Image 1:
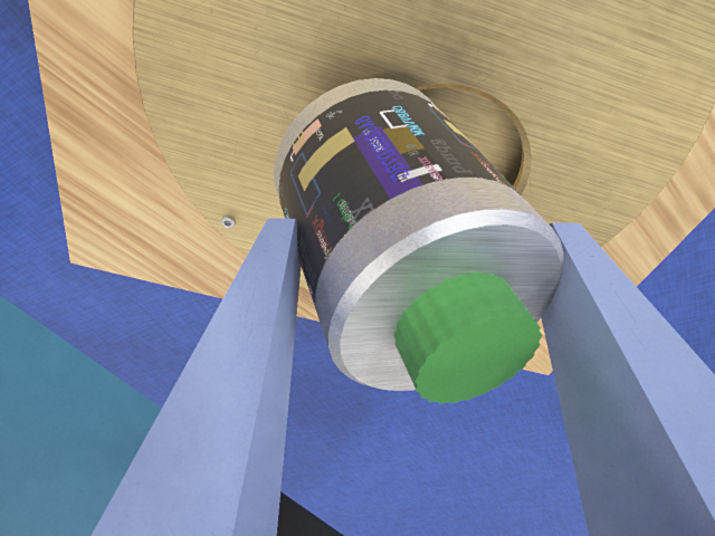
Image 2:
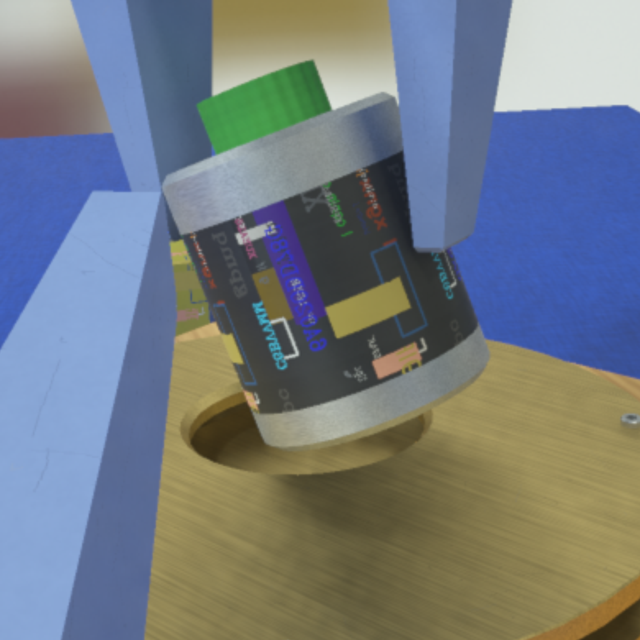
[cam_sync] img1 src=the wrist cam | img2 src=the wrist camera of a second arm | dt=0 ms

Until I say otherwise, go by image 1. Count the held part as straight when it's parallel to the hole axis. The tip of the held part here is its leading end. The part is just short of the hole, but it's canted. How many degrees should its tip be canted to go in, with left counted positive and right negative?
-21°
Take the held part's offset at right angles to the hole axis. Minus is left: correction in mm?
24 mm
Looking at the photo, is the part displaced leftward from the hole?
Yes
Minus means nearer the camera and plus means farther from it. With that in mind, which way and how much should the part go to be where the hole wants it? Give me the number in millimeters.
+12 mm
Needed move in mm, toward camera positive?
-12 mm
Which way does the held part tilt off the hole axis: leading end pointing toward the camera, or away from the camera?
Toward
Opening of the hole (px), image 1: (435, 174)
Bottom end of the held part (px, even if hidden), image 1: (361, 164)
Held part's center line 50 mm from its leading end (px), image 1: (425, 272)
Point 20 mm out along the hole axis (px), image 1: (438, 209)
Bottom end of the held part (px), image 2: (378, 402)
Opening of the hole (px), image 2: (306, 417)
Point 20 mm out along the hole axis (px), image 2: (302, 342)
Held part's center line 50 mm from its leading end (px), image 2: (300, 199)
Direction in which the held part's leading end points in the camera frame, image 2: [0.36, 0.92, 0.15]
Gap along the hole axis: 0.012 m
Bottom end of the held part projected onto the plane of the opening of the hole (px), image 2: (380, 448)
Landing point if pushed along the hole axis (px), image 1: (363, 146)
